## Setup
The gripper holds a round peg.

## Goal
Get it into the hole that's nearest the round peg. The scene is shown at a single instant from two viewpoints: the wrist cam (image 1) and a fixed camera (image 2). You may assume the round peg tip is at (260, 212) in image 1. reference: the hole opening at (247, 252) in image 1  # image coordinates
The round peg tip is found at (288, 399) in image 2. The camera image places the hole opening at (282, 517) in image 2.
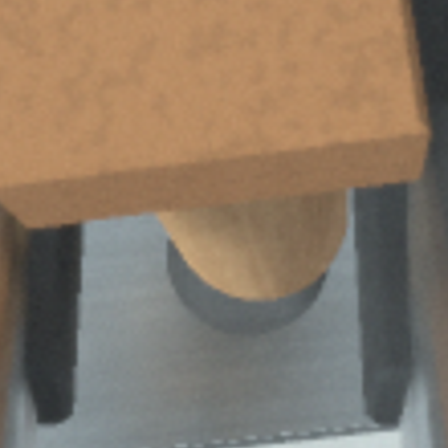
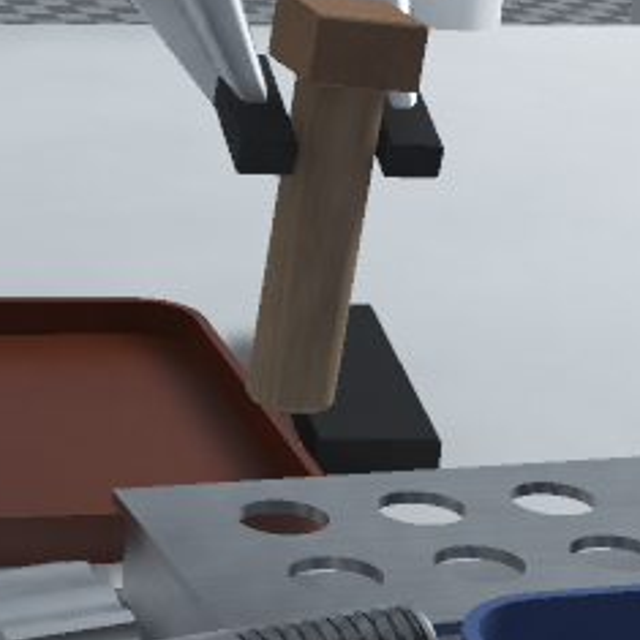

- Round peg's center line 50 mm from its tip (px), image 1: (217, 68)
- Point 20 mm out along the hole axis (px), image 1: (251, 217)
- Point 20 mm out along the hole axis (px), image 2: (291, 413)
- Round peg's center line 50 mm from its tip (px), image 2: (333, 130)
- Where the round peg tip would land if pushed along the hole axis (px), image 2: (278, 517)
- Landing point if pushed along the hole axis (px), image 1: (255, 252)
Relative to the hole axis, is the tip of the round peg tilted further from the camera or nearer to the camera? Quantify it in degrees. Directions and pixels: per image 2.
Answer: Nearer, 2°
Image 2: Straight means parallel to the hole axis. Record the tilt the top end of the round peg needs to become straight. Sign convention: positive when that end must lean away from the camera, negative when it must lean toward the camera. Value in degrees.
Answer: -2°
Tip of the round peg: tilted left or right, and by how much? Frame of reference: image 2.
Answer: Left by 4°
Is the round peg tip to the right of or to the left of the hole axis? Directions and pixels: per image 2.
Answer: Left
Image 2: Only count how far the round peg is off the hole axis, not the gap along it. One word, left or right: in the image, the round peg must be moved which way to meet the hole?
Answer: right
